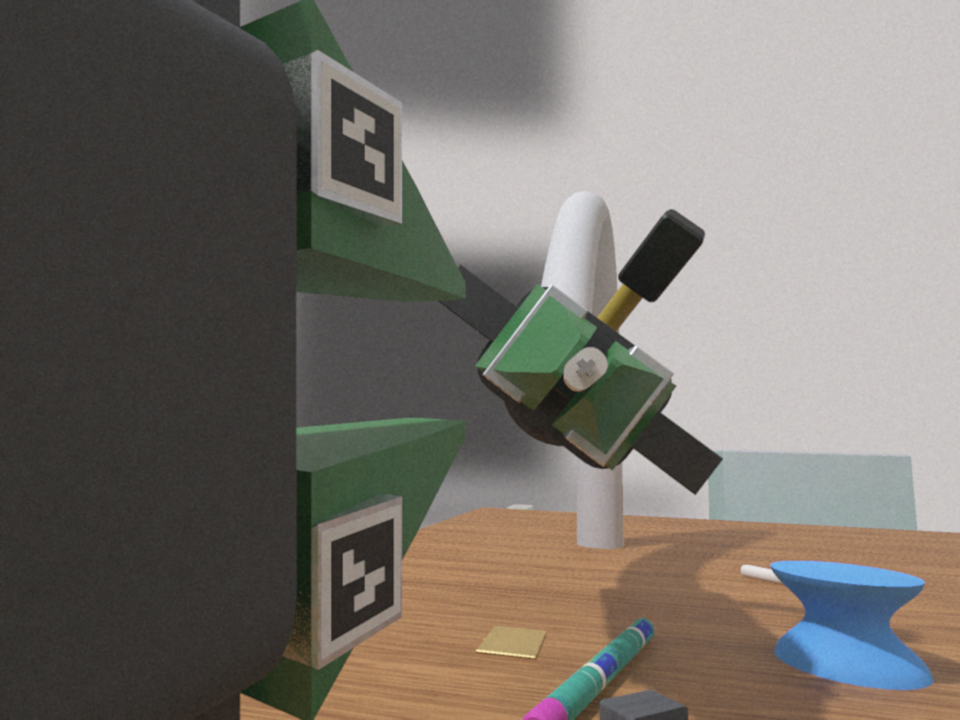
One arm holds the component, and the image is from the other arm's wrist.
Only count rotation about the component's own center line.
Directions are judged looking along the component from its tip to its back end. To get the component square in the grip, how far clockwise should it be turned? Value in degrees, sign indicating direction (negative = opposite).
-12
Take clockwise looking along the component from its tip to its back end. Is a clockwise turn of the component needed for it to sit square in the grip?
no
